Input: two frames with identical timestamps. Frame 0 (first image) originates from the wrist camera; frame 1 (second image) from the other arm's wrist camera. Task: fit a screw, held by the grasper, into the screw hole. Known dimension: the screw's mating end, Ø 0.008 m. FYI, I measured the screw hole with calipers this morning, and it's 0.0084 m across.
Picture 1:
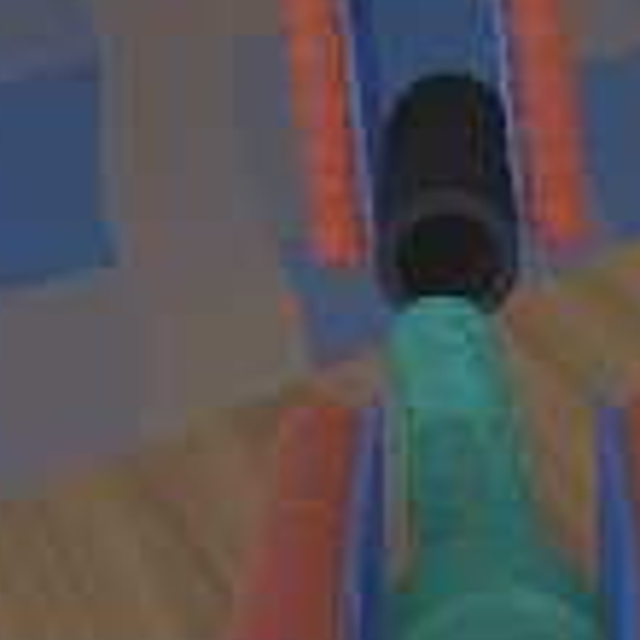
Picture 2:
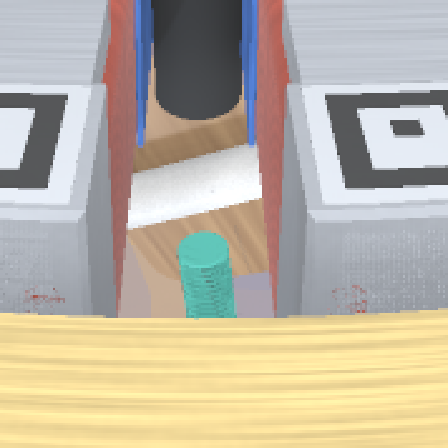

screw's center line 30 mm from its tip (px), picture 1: (475, 545)
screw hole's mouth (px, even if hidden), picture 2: (198, 95)
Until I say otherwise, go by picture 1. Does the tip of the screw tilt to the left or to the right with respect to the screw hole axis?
left
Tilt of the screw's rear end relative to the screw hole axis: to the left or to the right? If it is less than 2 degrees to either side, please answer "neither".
right
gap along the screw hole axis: 26.8 mm
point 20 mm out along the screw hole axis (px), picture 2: (199, 197)
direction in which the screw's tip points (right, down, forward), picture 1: [-0.07, -0.33, 0.94]
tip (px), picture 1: (441, 345)
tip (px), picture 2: (202, 248)
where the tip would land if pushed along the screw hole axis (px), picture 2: (200, 114)
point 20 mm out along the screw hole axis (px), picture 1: (445, 361)
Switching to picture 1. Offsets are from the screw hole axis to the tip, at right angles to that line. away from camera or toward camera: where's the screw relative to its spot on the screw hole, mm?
toward camera, 4.2 mm
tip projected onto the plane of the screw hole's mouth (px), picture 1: (444, 212)
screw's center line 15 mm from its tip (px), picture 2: (210, 309)
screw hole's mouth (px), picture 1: (447, 261)
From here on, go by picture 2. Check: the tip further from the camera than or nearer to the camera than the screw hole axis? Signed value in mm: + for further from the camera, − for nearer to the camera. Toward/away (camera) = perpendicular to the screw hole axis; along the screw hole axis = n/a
-4.2
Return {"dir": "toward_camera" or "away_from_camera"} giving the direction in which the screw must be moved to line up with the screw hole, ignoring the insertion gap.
{"dir": "away_from_camera"}
